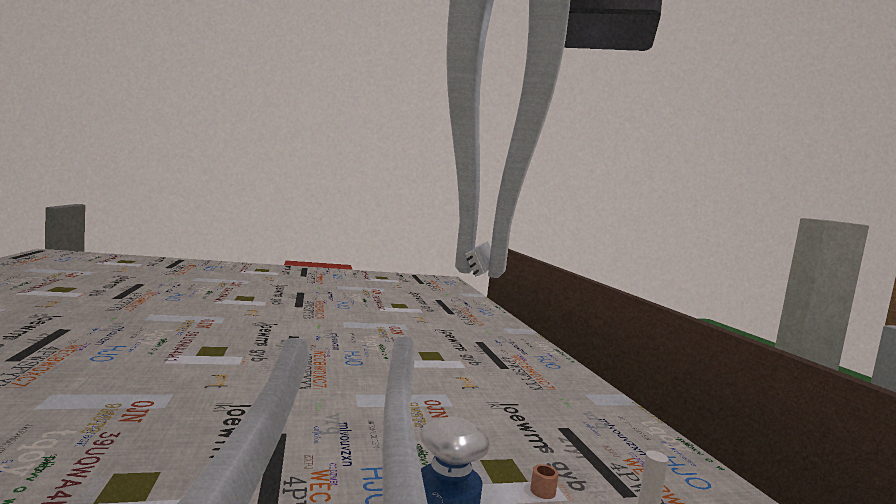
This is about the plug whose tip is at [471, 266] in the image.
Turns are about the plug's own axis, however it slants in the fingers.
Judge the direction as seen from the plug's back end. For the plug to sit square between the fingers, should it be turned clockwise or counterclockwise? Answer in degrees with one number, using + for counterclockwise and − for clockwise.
30.0
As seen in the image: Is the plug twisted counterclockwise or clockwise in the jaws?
Counterclockwise
